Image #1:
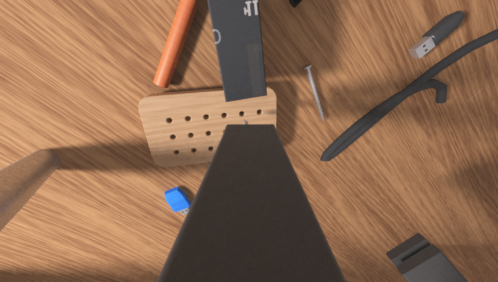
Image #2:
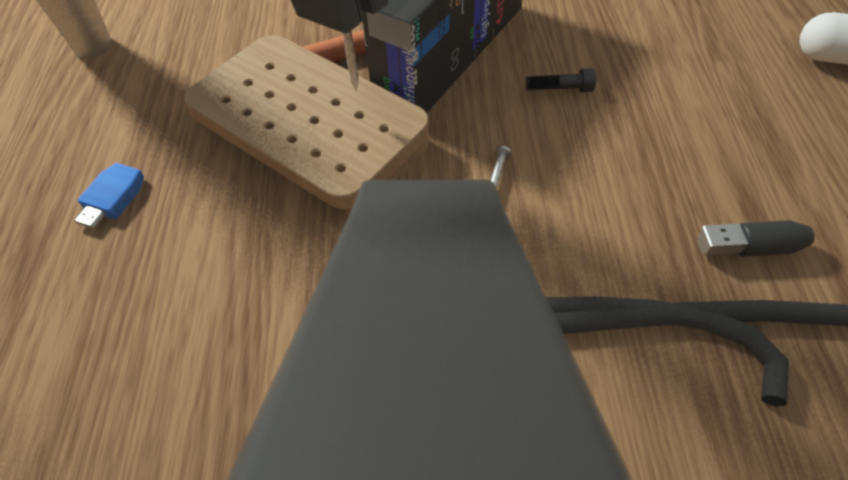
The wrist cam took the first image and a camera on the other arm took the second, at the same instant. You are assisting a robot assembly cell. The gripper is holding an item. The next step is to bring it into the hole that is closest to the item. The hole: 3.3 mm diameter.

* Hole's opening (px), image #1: [242, 113]
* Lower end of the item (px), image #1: [244, 119]
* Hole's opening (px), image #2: [359, 114]
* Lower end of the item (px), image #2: [356, 91]
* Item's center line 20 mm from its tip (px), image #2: [348, 43]
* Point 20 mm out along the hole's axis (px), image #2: [353, 71]
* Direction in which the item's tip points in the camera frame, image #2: [0.03, 0.58, 0.81]
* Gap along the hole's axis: 11.3 mm
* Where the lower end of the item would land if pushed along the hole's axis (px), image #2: [359, 114]
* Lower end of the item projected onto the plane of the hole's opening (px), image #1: [242, 113]
